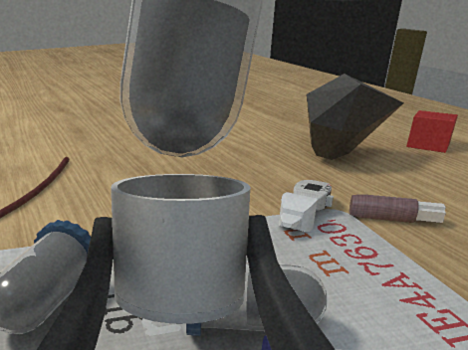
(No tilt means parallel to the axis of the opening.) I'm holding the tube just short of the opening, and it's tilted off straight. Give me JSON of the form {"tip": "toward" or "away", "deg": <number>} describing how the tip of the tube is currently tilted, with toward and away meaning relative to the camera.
{"tip": "toward", "deg": 6}

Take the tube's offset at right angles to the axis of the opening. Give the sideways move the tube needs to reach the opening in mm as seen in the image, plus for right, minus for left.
+2.3 mm

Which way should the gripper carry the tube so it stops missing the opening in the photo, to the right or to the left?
It should carry it to the right.

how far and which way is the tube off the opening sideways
2.3 mm left

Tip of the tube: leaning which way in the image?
Left

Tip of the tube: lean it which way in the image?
Right
